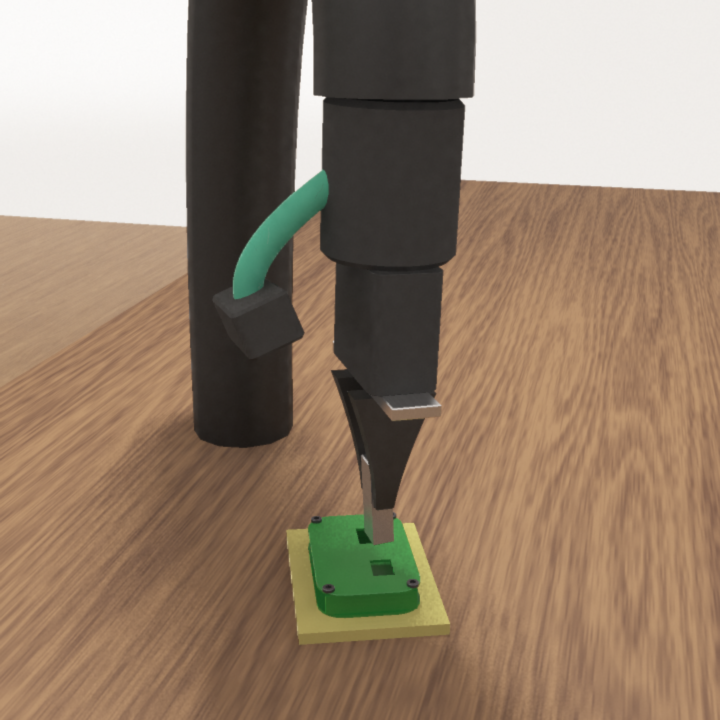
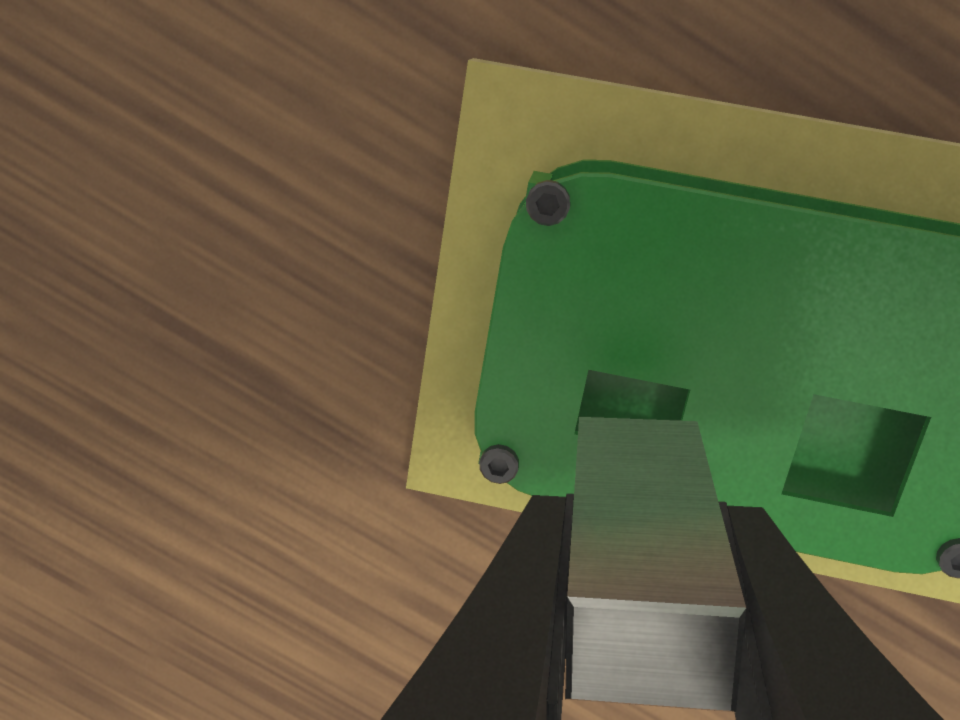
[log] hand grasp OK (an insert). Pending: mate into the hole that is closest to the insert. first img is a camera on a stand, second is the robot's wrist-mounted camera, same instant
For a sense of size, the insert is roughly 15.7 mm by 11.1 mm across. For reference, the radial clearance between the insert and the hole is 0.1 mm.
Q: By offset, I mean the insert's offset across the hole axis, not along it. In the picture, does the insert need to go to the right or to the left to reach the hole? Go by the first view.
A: It needs to go to the right.
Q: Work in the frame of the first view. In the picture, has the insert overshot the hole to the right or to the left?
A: It has overshot to the left.
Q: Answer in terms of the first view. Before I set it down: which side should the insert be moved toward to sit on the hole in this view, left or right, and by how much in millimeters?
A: Right, 1.8 millimeters
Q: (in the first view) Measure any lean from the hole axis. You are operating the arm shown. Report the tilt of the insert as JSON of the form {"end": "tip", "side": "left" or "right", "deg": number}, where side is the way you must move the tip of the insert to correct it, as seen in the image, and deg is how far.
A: {"end": "tip", "side": "left", "deg": 3}
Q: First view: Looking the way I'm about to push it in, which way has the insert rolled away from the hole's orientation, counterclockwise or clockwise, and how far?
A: Counterclockwise, 10°.
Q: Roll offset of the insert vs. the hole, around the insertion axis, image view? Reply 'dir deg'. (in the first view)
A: ccw 10
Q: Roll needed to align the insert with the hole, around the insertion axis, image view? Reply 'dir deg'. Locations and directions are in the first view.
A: cw 10
